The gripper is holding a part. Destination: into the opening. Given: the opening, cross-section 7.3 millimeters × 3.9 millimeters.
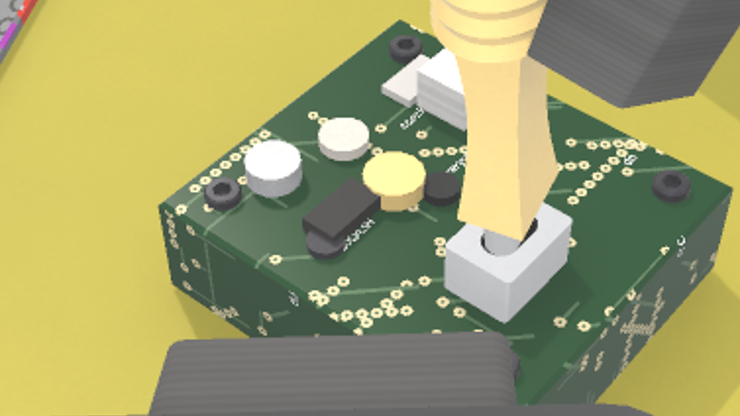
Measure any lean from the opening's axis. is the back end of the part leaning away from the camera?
no

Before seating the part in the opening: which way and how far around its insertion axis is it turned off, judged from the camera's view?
counterclockwise 12.9°

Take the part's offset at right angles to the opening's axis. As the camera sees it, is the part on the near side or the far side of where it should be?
the near side

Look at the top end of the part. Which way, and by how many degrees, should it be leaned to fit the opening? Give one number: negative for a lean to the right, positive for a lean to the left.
-3.6°

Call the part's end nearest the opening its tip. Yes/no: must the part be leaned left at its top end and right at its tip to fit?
no

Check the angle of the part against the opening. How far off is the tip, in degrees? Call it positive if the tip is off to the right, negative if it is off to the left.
+3.6°
